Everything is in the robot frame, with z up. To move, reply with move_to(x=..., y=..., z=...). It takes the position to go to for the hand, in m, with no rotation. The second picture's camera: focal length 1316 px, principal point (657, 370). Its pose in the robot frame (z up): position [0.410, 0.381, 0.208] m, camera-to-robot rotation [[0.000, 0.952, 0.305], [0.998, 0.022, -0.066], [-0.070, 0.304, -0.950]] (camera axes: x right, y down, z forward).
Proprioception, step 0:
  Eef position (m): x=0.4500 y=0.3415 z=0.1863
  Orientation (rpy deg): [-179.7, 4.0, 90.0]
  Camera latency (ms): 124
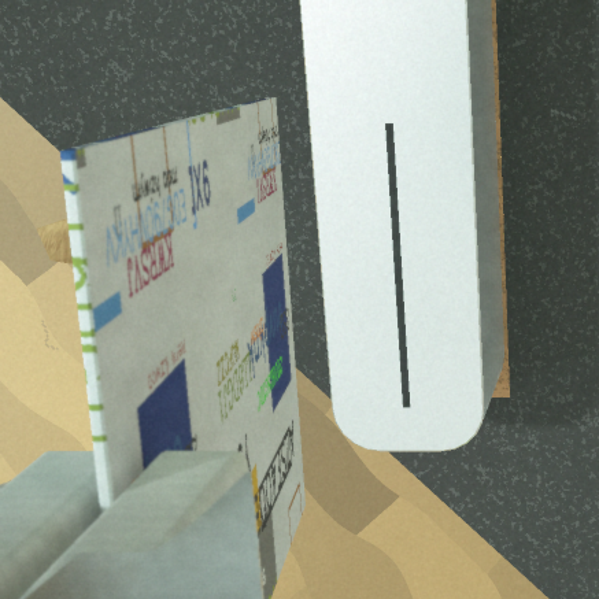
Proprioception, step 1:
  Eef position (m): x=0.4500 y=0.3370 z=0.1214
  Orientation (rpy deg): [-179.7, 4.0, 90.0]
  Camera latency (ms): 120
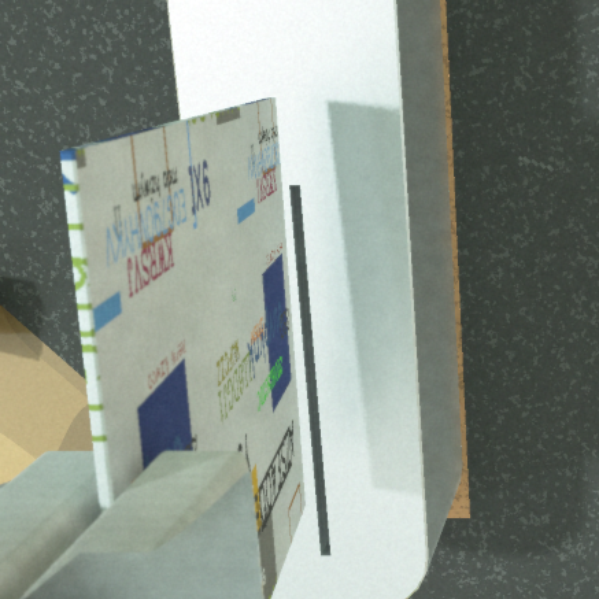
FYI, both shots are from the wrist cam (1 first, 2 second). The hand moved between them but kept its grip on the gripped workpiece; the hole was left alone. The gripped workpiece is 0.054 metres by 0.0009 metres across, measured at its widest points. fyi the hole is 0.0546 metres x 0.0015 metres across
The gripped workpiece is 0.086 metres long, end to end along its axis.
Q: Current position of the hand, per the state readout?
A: x=0.4500 y=0.3370 z=0.1214
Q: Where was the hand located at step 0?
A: x=0.4500 y=0.3415 z=0.1863
